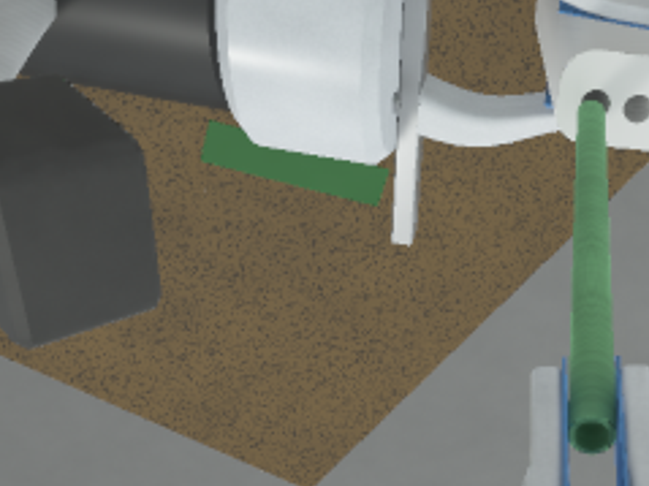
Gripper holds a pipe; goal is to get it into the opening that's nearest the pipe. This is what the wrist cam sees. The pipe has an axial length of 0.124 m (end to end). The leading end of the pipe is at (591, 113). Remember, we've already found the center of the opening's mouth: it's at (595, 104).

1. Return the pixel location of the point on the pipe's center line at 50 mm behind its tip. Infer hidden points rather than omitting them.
(591, 203)

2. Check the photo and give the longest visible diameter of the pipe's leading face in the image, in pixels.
28 px

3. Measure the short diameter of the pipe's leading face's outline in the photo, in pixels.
27 px

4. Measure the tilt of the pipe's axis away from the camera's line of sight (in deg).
20°

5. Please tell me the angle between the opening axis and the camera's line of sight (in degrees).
26°

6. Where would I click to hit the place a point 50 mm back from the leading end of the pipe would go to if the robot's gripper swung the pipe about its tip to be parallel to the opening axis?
(622, 225)

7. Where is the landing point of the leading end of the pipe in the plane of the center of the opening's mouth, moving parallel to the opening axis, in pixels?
(590, 112)

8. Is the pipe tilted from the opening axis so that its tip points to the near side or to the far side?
Far side

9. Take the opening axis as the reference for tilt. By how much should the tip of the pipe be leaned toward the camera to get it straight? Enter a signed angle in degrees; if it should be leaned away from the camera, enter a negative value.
8°

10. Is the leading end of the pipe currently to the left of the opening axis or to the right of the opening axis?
Left
